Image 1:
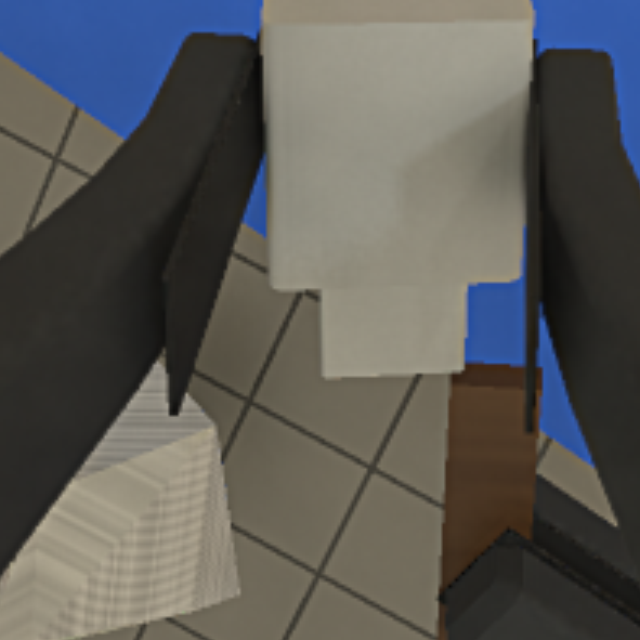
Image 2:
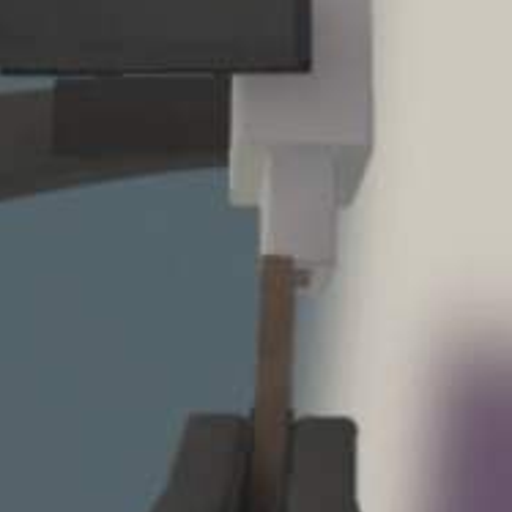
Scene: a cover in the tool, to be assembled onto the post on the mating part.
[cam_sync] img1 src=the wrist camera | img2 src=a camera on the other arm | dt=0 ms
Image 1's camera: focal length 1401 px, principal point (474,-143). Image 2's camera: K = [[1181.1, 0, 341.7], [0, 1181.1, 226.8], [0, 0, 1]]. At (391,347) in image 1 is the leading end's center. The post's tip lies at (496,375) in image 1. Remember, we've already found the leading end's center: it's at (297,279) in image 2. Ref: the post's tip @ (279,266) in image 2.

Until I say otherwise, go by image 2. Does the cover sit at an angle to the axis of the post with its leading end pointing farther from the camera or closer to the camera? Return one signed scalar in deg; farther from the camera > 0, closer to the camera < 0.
-1
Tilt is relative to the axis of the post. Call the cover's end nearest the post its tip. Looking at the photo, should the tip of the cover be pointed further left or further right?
It should be pointed further left.
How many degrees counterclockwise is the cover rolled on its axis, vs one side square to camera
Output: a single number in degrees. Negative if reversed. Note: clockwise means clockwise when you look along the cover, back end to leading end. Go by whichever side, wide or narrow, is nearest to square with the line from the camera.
5
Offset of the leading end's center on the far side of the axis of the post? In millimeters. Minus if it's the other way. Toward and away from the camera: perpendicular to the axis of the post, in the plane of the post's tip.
12
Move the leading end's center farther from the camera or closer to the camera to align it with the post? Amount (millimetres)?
Closer, 12 mm
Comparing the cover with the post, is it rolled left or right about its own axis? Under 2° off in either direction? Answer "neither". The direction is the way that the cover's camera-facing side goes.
Right
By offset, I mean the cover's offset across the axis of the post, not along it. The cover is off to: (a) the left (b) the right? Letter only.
b
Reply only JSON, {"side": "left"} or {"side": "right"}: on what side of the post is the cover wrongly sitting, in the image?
{"side": "right"}
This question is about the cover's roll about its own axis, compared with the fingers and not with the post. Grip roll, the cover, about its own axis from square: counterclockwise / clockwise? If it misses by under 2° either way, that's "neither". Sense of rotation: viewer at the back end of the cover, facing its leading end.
Counterclockwise
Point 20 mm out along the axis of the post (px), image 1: (506,217)
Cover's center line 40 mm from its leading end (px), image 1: (394,23)
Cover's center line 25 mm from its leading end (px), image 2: (297,113)
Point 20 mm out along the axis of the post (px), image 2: (285,122)
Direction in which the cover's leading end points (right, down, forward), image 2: [0.01, 0.95, -0.32]
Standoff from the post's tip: 1 mm
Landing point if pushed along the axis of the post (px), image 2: (296,289)
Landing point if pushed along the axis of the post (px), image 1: (390,359)
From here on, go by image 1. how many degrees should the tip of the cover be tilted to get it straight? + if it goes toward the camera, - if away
+2°
